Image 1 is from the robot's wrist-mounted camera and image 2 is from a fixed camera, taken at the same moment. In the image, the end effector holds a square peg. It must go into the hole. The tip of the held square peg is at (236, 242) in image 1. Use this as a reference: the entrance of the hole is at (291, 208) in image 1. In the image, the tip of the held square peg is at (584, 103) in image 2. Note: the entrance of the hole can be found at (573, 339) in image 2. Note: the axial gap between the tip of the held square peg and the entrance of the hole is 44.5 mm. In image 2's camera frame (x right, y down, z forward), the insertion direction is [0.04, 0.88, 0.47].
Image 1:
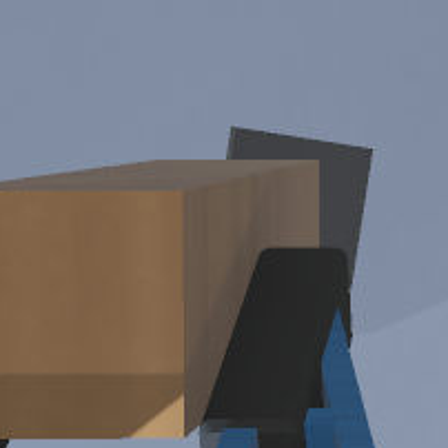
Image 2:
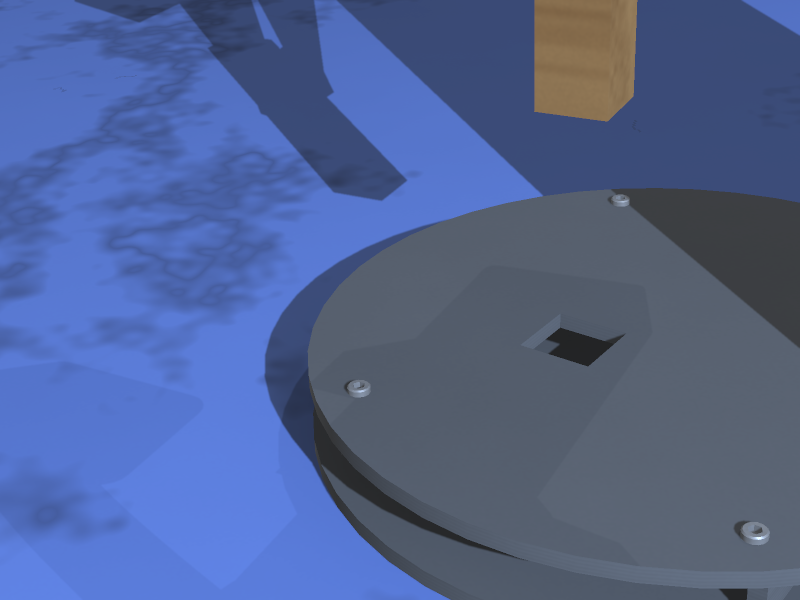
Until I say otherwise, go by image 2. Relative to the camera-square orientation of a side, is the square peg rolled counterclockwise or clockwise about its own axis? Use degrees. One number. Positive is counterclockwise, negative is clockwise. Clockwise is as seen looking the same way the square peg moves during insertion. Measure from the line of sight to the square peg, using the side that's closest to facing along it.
-21

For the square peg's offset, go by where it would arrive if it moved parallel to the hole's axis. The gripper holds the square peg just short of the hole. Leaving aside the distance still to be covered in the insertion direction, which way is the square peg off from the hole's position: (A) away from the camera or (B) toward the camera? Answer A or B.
A

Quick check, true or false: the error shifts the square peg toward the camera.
False

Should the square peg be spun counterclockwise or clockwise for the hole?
Clockwise

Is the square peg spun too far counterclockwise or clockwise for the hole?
Counterclockwise
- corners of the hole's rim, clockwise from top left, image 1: (231, 126), (373, 148), (351, 290), (209, 267)
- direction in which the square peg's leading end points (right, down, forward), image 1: [-0.01, -0.04, 1.00]
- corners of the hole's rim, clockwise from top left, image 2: (520, 345), (560, 313), (626, 333), (588, 366)
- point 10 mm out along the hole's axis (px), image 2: (574, 290)
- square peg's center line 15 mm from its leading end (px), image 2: (586, 16)
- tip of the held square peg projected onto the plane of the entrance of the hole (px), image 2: (579, 335)
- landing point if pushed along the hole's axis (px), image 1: (309, 212)
